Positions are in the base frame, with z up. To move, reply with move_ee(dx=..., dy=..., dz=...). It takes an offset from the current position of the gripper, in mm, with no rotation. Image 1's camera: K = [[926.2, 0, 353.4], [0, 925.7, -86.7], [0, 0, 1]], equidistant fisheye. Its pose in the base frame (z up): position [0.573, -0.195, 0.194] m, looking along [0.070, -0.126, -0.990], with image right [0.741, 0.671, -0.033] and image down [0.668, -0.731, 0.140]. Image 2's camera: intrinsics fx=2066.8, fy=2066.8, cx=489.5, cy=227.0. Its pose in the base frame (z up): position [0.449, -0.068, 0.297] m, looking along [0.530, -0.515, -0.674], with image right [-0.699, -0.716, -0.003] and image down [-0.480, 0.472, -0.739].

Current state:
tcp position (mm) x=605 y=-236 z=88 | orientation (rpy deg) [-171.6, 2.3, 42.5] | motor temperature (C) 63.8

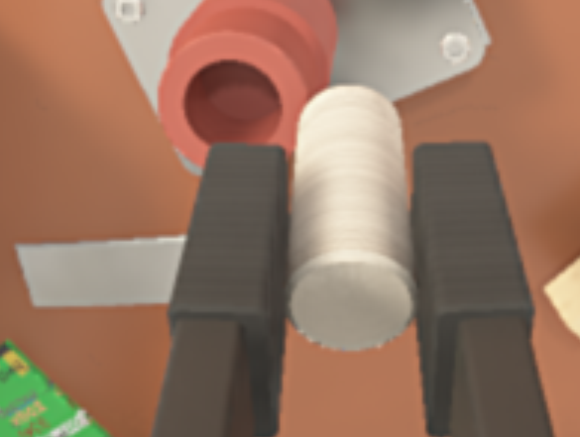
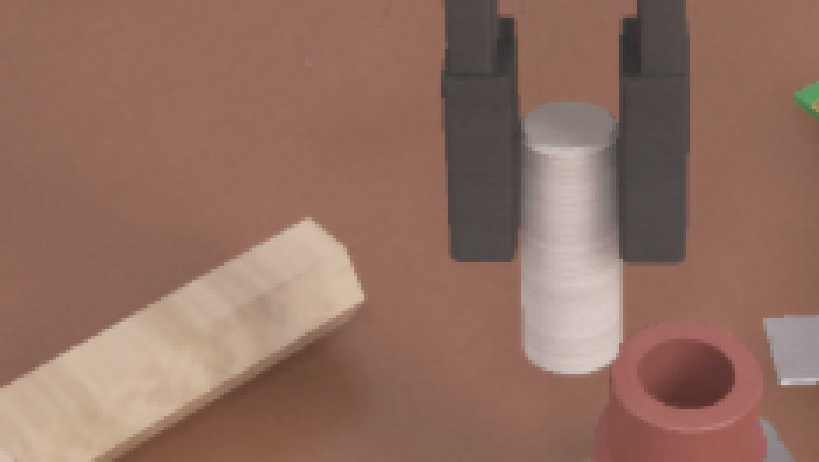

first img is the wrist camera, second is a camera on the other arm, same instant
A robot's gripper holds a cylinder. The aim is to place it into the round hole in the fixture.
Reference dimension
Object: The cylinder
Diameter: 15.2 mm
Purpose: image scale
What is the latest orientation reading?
[-171.6, 2.3, 42.5]
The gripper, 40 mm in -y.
move_ee(dx=0, dy=-40, dz=0)
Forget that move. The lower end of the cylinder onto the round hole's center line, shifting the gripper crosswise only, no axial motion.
move_ee(dx=-15, dy=-11, dz=0)
